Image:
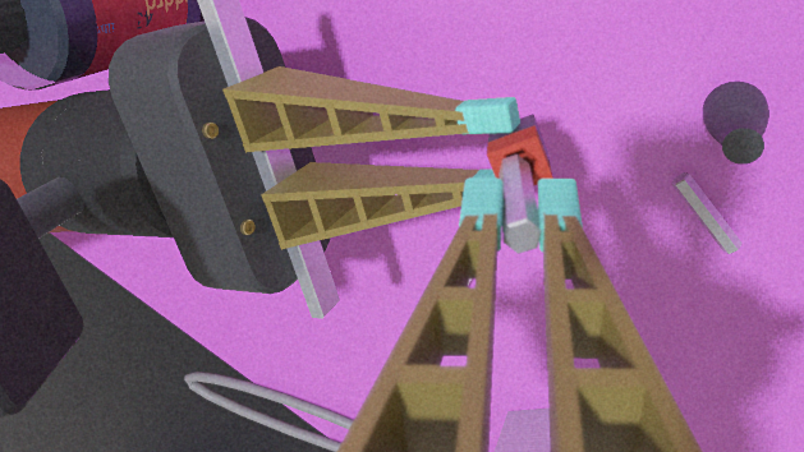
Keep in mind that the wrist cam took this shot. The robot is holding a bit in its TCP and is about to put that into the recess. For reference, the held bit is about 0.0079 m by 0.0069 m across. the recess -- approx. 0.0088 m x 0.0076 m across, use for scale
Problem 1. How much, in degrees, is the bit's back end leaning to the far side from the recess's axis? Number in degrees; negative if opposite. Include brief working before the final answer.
If it were straight, the bit would be seen about 19° from end-on
It's seen about 22° from end-on
Its back end leans 22 - 19 = 3° to the far side, so its tip points to the near side
=> 3
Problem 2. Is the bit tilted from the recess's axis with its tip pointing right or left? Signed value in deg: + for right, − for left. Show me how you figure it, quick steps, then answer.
Tip at [514, 168]
30 mm back along its center line: [520, 223]
If it were straight, that would be at [514, 216]
The difference has a component of 6.7 px right
At about 4.95 px/mm, that's 6.7 / 4.95 = 1.4 mm
Its back end leans asin(1.4 / 30) = 3° that way, so its tip points left
=> -3
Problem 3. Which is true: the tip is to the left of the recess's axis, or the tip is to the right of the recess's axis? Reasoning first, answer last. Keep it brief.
Tip at [514, 168], recess at [519, 166]
Gap along the axis ≈ 0.4 mm
Pushed straight in, it lands at [514, 167]
Its miss has a component of 5.8 px left
Scale that way ≈ 3.96 px/mm
Offset = 5.8 / 3.96 = 1.5 mm
=> left
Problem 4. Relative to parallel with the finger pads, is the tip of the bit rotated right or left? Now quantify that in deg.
3° left
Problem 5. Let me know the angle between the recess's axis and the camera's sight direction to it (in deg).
19
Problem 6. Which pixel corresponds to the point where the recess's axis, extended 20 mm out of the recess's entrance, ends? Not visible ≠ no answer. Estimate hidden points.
[520, 196]
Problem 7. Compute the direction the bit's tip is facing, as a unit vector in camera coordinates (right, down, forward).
[-0.02, -0.34, 0.94]
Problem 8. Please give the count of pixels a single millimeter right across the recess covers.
4.0
